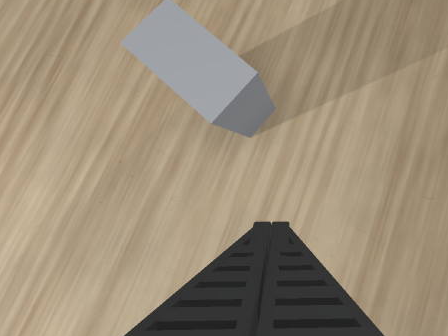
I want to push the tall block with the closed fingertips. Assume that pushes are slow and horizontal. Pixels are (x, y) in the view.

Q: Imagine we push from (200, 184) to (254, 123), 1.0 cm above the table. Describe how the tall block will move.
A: It slides, and turns counterclockwise by about 20° (seen from above).
